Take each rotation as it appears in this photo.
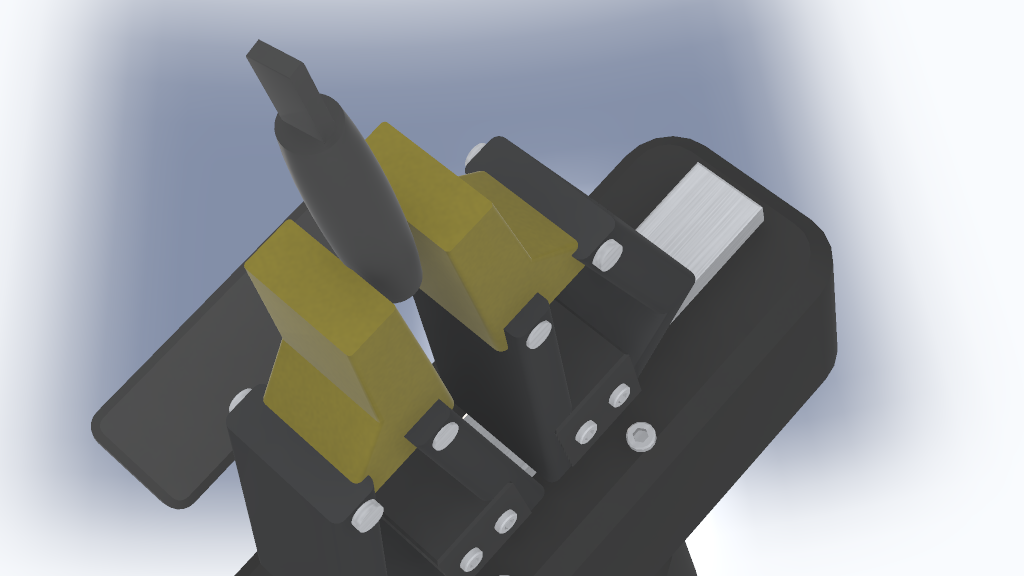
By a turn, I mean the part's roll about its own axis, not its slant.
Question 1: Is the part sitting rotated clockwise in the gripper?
no

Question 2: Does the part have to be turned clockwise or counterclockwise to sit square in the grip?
clockwise
